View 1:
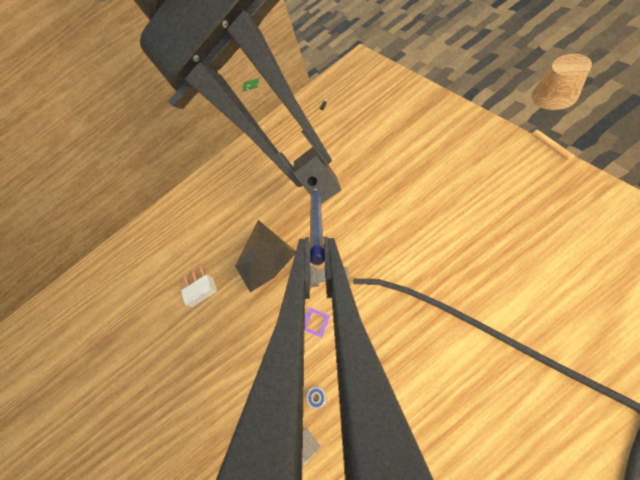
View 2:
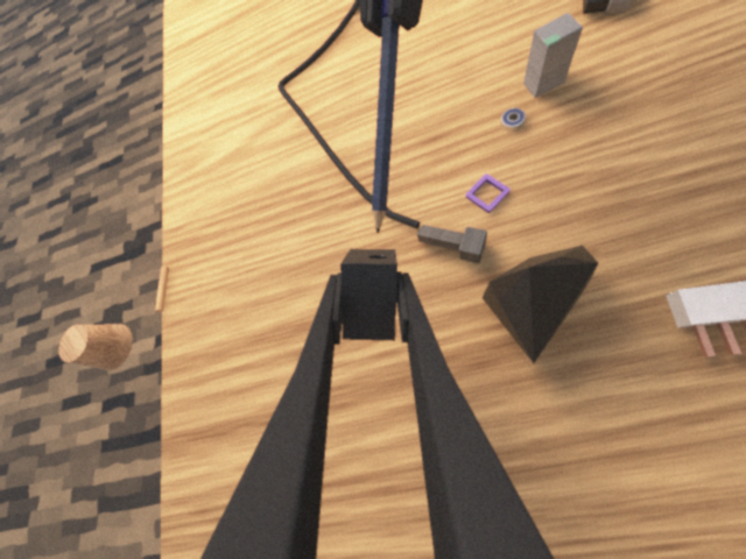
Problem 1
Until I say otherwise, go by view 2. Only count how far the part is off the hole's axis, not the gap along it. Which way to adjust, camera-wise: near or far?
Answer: Near.
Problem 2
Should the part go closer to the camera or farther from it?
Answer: Closer
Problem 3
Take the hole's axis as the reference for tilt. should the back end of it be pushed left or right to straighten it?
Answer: left
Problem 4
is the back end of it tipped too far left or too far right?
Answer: right
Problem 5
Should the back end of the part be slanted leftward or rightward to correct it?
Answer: It should be slanted leftward.
